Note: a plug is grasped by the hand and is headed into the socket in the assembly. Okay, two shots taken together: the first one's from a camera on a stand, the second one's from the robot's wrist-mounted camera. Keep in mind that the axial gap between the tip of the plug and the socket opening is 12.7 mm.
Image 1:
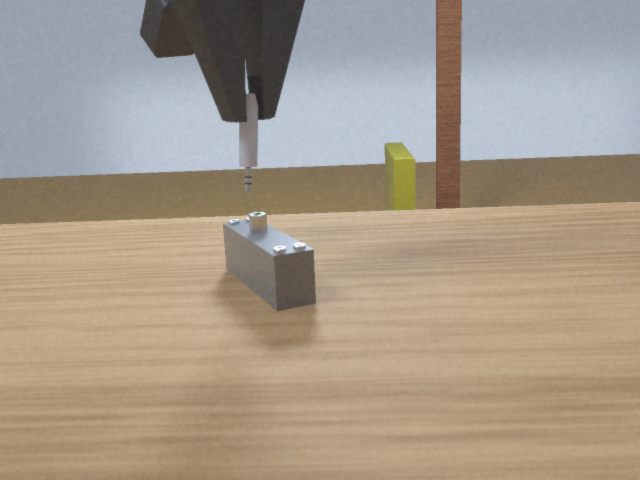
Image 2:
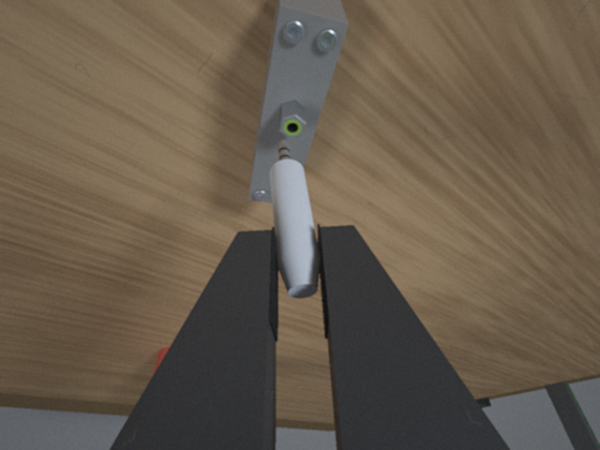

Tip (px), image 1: (248, 191)
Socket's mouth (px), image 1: (257, 214)
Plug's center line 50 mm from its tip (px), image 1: (248, 98)
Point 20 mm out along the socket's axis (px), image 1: (255, 178)
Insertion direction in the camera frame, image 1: [0.04, 0.97, 0.24]
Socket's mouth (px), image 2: (292, 127)
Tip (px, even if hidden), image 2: (282, 143)
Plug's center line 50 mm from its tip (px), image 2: (301, 280)
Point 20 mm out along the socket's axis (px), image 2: (293, 164)
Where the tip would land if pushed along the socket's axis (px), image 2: (282, 121)
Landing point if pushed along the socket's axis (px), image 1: (249, 214)
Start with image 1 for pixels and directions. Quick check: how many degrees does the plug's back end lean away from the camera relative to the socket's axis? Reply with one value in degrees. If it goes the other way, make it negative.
2
